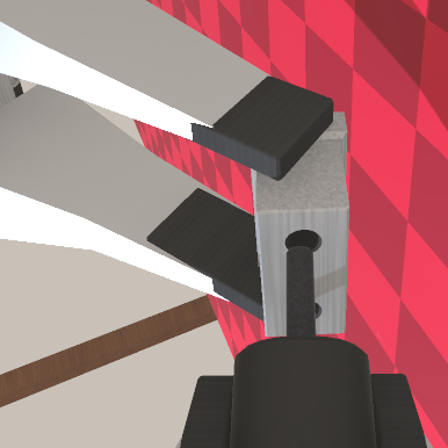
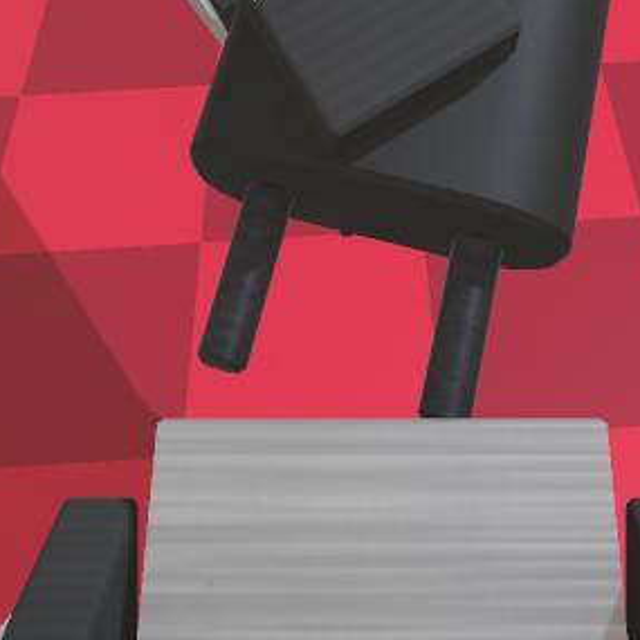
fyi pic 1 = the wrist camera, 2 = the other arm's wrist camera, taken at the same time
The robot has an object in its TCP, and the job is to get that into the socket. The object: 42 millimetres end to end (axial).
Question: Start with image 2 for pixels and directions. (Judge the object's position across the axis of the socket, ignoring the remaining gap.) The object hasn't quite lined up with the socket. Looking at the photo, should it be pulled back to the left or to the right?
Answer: It should be pulled back to the right.
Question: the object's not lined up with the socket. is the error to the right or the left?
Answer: to the left
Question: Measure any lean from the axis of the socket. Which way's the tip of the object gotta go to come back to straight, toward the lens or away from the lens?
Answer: Toward
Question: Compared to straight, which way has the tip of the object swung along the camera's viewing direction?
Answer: Away from the camera
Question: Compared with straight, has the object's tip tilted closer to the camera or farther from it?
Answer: Farther from the camera.
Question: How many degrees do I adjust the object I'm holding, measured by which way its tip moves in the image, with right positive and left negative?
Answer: 14°
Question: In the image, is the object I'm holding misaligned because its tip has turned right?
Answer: No
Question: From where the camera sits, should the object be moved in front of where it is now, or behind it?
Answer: behind
